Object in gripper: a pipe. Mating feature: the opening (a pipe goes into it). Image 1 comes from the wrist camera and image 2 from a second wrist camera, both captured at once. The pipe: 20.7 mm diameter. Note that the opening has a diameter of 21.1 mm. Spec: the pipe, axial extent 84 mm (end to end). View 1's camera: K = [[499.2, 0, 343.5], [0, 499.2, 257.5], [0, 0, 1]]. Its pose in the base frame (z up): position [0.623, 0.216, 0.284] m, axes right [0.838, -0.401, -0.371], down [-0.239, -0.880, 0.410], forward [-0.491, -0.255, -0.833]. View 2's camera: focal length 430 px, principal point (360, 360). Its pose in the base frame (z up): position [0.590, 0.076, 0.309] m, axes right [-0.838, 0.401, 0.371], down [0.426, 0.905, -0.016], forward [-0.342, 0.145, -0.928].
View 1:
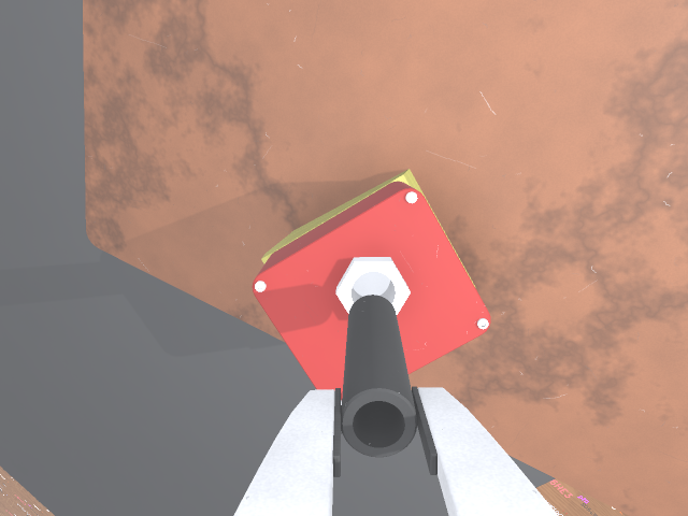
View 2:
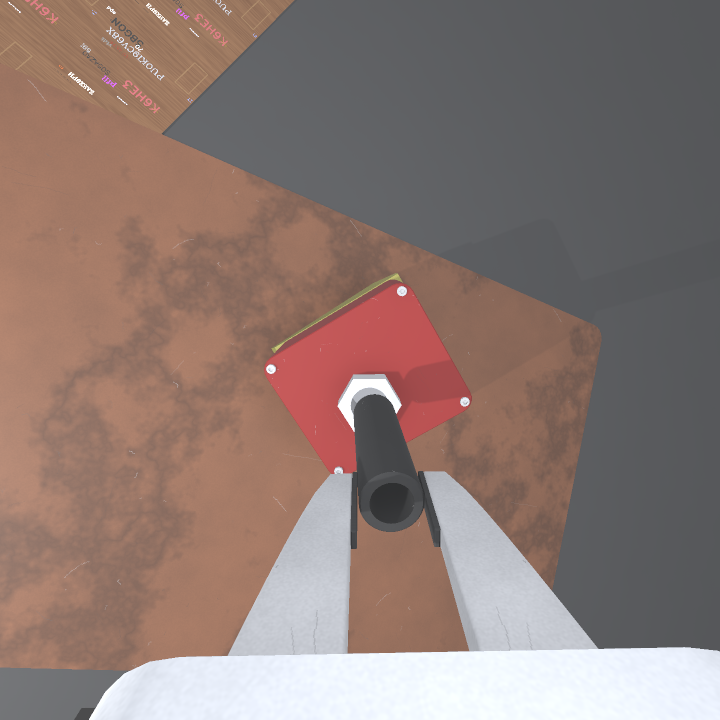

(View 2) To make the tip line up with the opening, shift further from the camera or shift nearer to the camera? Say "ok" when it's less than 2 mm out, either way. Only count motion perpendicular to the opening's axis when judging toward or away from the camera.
Further

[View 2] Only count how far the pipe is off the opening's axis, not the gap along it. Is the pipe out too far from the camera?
No
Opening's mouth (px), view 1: (373, 293)
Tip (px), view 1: (372, 317)
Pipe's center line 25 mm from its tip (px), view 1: (373, 340)
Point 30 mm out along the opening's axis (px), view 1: (377, 313)
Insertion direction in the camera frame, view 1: [0.00, -0.22, 0.98]
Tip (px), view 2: (374, 414)
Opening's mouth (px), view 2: (369, 405)
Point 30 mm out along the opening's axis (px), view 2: (370, 425)
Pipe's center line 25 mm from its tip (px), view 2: (377, 432)
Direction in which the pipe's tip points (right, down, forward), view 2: [-0.03, -0.21, 0.98]
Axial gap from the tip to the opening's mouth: 24.2 mm
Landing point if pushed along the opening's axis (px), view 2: (372, 399)
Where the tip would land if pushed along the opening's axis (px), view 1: (369, 300)
